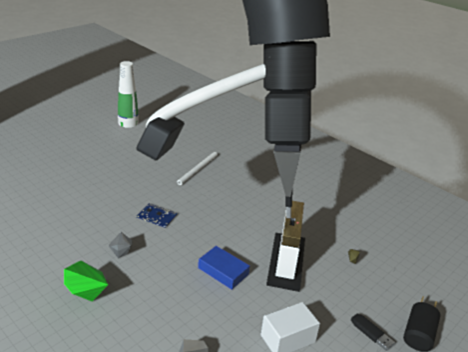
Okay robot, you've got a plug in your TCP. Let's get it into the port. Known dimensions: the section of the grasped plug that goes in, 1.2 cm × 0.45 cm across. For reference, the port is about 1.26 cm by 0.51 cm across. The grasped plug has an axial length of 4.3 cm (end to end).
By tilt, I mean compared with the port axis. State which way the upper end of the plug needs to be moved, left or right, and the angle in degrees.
Right, 9 degrees
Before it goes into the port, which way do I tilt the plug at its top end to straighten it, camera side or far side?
Camera side
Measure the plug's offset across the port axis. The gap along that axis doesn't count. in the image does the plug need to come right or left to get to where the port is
right
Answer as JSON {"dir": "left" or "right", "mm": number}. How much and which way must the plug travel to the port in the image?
{"dir": "right", "mm": 5}
